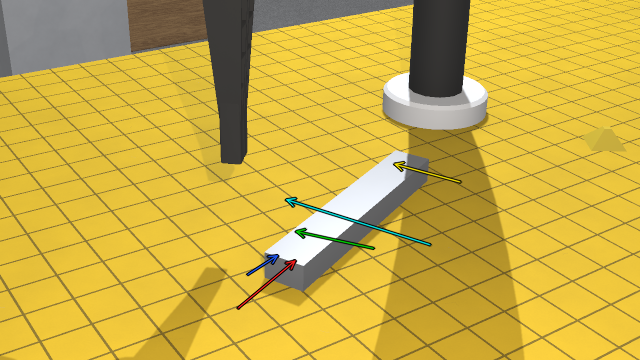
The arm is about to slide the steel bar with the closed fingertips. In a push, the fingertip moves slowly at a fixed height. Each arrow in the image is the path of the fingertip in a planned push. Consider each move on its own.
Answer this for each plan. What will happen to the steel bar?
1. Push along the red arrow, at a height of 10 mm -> It slides along with almost no turn.
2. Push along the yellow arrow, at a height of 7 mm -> It slides, and turns counterclockwise by about 15° (seen from above).
